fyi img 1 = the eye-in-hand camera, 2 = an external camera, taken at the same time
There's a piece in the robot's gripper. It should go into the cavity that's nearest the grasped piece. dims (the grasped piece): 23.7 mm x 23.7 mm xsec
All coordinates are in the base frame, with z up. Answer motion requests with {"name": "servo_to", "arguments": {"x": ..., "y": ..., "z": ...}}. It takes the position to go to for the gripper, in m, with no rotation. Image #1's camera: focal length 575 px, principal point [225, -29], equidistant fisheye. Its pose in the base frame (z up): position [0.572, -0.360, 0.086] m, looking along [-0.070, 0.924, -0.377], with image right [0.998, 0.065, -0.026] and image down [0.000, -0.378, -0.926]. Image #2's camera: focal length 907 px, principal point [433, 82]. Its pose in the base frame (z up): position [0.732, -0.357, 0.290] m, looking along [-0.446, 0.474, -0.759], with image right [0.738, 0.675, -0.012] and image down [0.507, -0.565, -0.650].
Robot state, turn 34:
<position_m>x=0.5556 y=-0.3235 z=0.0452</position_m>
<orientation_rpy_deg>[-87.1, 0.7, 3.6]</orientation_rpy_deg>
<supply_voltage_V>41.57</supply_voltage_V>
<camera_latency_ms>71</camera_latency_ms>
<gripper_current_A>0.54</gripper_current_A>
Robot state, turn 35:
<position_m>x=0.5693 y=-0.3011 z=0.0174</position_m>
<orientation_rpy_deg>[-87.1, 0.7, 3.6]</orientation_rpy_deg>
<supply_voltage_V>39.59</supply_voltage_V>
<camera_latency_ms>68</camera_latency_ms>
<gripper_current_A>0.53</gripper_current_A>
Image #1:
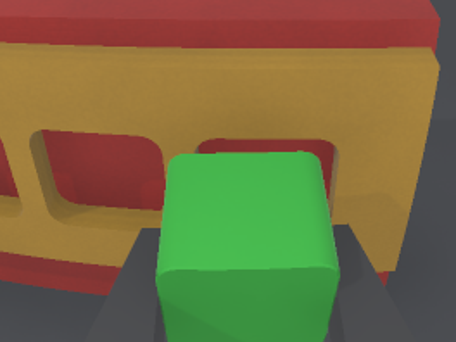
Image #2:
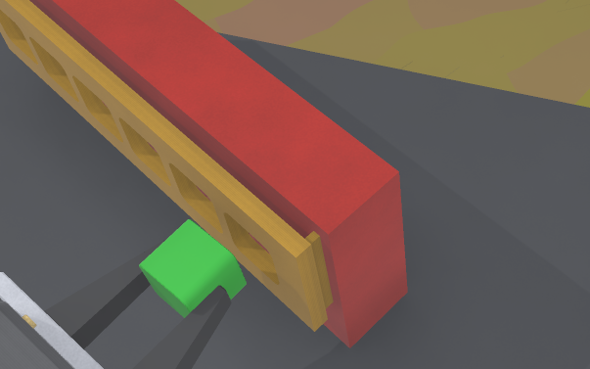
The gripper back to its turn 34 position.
{"name": "servo_to", "arguments": {"x": 0.5556, "y": -0.3235, "z": 0.0452}}
